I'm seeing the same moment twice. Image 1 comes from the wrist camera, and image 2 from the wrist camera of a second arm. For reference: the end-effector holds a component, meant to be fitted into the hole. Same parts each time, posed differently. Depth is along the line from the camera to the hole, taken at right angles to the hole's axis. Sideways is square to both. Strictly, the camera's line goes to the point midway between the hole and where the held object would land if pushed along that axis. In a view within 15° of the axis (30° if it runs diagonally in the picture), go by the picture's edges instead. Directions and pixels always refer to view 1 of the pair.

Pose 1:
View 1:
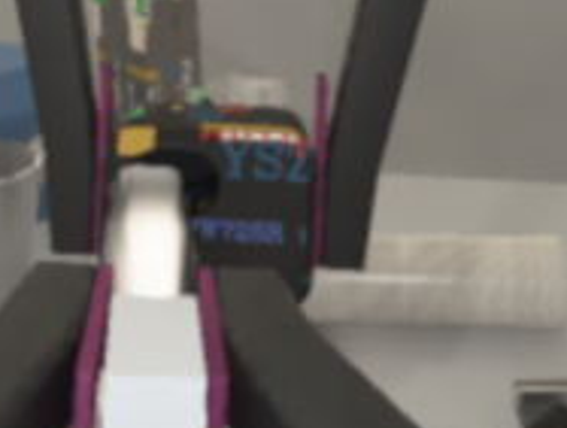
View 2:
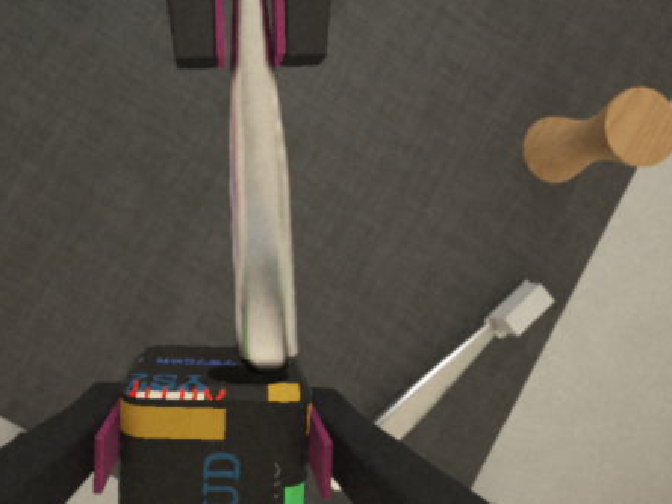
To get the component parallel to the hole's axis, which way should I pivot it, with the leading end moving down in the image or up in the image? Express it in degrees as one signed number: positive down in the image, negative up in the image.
2
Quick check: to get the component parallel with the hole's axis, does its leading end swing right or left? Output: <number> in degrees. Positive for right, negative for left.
5
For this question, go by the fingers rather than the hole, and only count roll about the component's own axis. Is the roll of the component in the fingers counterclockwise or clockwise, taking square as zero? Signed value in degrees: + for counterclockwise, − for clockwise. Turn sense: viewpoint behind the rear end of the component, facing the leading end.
0
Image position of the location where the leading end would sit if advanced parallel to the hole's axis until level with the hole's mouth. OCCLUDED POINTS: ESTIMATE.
[149, 182]
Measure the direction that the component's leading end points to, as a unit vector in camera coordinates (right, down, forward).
[-0.03, -0.04, 1.00]

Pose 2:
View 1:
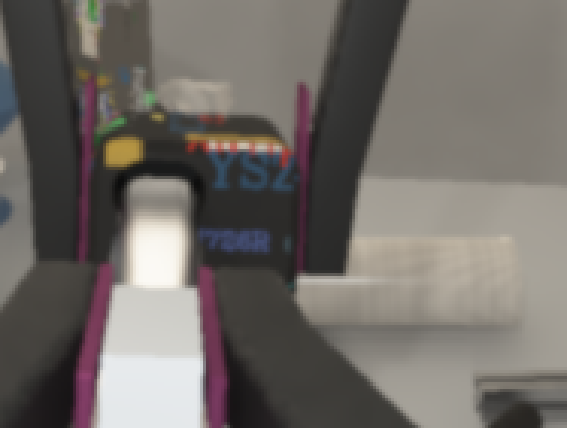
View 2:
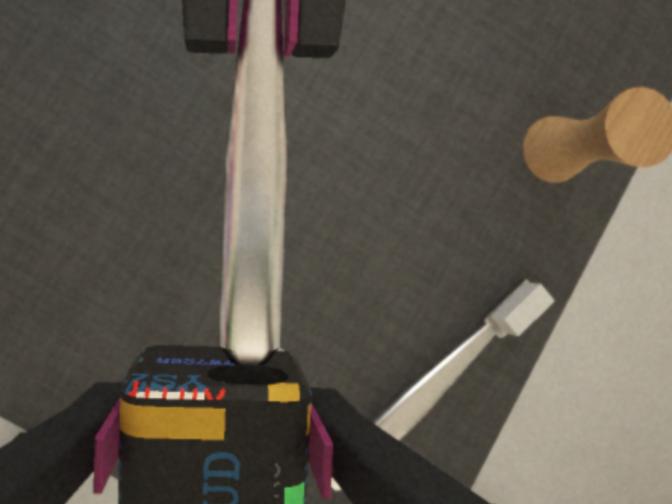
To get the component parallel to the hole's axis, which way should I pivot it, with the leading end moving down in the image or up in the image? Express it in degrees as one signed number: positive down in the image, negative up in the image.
0
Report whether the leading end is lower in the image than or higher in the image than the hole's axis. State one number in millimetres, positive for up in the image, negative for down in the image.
0.0
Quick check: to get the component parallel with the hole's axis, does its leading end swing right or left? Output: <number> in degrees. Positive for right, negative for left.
0
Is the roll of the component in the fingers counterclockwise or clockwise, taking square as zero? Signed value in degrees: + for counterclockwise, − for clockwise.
0
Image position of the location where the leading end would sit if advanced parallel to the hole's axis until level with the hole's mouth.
[159, 193]
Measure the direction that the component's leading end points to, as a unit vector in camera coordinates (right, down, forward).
[-0.01, -0.01, 1.00]

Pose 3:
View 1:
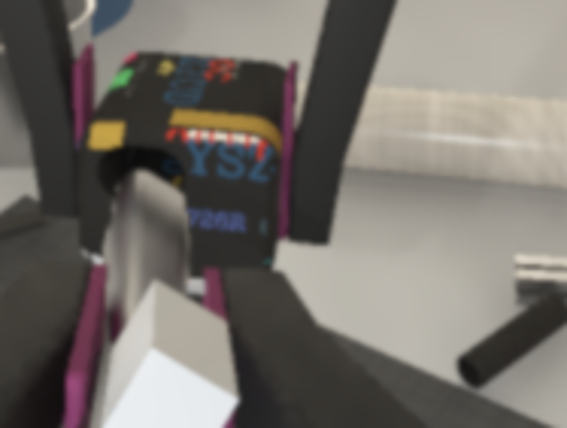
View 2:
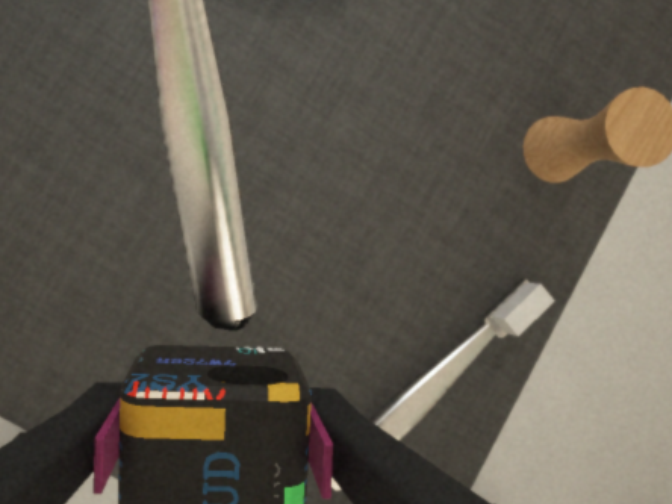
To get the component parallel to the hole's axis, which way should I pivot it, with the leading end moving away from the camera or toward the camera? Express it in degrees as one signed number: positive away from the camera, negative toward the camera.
-20
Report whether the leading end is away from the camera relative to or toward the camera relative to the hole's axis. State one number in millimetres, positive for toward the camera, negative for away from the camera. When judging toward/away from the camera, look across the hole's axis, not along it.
4.1
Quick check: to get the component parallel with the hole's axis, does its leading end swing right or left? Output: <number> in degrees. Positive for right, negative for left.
4
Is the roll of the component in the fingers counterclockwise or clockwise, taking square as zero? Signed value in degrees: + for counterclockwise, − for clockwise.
-29
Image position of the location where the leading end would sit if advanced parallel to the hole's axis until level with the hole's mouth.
[164, 165]
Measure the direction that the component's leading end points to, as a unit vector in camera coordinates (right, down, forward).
[-0.01, -0.01, 1.00]

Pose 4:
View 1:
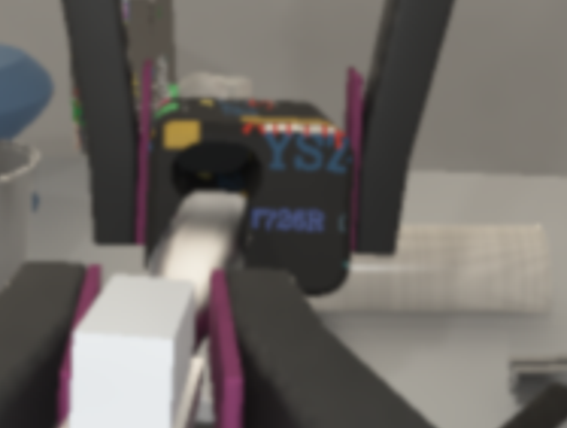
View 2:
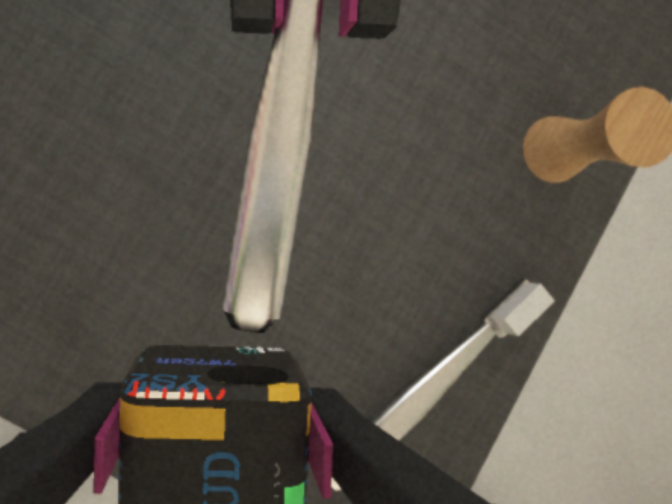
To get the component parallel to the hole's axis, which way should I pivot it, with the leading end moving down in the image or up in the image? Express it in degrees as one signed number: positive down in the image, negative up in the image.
-2
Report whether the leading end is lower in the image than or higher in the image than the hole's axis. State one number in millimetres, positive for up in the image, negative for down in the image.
-5.4
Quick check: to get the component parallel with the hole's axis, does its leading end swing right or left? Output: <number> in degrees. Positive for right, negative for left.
-7
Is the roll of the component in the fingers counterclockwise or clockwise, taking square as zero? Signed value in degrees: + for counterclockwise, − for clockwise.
0
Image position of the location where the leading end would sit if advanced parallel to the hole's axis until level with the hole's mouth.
[216, 201]
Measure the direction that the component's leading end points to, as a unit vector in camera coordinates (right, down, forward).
[0.11, 0.03, 0.99]
